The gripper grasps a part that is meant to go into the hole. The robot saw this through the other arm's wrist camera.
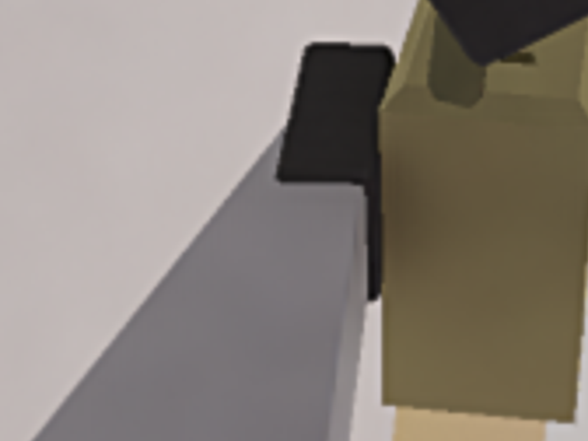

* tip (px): (455, 100)
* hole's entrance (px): (512, 55)
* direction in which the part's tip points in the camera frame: [-0.14, 0.86, 0.50]
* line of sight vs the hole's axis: 60°
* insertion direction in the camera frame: [-0.04, 0.88, 0.47]
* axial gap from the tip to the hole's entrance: 7.8 mm
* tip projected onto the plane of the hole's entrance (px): (453, 191)
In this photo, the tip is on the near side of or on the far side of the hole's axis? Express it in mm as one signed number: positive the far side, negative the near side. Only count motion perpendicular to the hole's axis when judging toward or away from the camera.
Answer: -19.9
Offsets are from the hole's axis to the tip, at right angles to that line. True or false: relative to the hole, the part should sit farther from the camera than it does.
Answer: True
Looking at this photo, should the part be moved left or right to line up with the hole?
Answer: It should be moved right.
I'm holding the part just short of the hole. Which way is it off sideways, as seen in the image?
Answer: Left.
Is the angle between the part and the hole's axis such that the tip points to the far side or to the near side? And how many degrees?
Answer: 2° to the far side
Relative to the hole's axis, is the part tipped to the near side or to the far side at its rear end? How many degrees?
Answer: 2° to the near side
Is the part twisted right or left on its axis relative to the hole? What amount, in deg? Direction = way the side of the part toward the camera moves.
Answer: Can't tell exactly from this view: probably between 28° left and 1° right. I'd look again from closer, or from another side.
